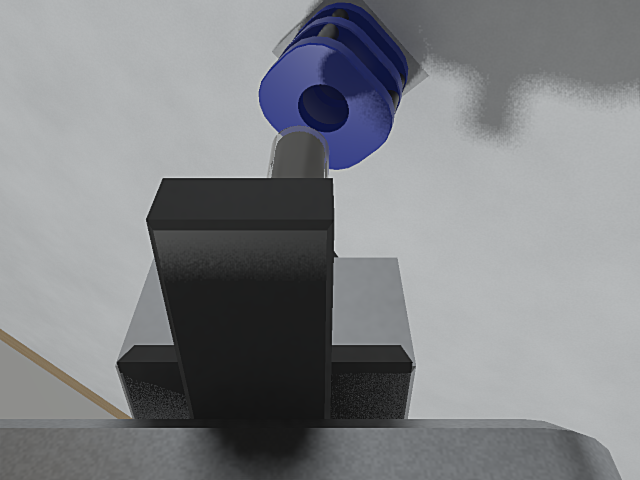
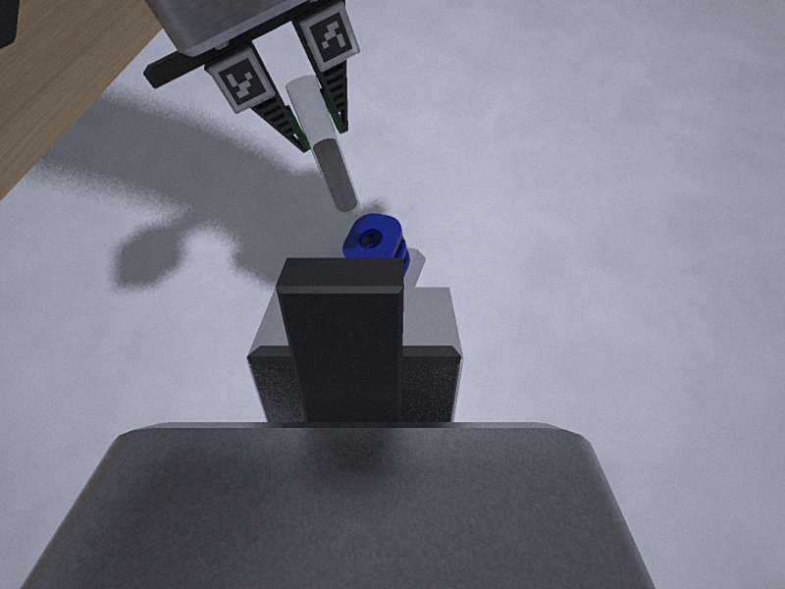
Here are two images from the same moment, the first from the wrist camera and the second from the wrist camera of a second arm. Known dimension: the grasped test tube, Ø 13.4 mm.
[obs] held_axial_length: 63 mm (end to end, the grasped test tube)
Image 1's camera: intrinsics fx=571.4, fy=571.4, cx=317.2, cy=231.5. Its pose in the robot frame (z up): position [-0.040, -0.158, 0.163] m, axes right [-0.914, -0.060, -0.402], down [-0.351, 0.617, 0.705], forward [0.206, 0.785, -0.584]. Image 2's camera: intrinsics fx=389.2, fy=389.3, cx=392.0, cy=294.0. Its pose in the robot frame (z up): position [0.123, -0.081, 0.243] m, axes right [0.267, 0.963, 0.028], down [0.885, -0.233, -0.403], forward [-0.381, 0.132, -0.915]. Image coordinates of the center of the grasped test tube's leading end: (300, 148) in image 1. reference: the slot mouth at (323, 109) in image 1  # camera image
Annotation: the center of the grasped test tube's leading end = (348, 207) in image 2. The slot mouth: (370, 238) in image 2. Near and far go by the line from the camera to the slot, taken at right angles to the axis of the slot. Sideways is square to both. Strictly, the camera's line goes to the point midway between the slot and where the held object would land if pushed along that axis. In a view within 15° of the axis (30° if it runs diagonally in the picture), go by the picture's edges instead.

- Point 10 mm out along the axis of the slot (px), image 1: (314, 126)
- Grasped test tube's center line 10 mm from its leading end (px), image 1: (298, 174)
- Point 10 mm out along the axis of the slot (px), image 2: (366, 228)
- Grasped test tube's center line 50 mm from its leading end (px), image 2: (312, 113)
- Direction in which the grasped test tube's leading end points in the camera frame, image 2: [0.23, 0.65, 0.72]
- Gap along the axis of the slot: 28.8 mm
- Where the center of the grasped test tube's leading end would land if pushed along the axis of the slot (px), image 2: (362, 239)
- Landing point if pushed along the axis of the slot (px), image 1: (329, 94)
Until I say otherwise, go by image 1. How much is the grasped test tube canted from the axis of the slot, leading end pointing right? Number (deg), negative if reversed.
-13
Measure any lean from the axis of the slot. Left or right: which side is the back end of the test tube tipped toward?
Right
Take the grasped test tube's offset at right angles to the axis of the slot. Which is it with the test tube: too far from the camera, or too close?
Too close to the camera, 4.9 mm.
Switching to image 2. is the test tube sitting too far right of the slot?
no
